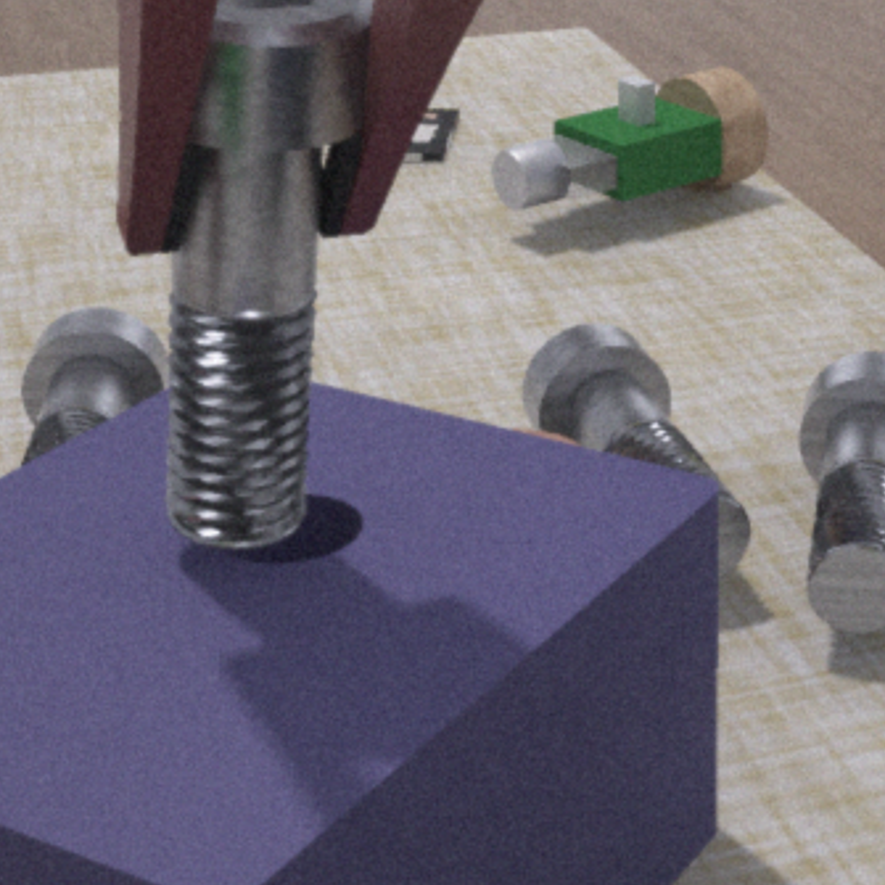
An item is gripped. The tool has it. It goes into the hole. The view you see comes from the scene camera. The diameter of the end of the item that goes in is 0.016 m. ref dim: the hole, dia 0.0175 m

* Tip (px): [235, 516]
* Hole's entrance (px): [289, 527]
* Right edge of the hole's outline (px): [363, 520]
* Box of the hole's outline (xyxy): [213, 494, 363, 563]
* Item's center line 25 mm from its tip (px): [242, 328]
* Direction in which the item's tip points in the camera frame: [-0.15, 0.86, 0.49]
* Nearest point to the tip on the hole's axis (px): [286, 499]
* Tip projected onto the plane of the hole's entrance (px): [238, 545]

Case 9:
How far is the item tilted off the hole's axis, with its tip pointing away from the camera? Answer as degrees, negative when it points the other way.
+7

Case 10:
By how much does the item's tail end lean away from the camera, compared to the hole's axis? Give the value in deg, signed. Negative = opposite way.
-7

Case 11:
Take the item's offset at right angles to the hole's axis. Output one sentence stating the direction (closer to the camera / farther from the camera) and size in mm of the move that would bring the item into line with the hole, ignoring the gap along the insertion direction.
Move it 3 mm farther from the camera.

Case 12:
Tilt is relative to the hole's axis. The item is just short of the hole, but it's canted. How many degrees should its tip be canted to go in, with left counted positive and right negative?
-6°

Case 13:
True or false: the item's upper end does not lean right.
false

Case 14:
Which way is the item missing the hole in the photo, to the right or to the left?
It's missing it to the left.
